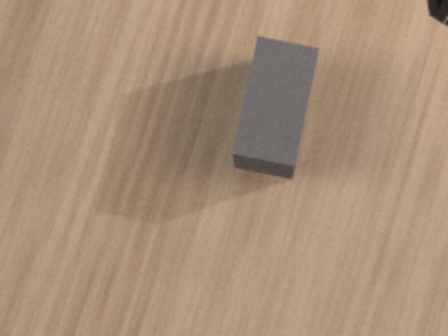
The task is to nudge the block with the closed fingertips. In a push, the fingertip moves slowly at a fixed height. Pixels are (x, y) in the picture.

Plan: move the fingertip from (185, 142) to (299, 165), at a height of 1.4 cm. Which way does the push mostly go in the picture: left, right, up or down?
right

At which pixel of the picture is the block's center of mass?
(275, 109)

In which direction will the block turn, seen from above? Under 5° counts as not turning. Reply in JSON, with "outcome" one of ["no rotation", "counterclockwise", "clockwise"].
{"outcome": "counterclockwise"}
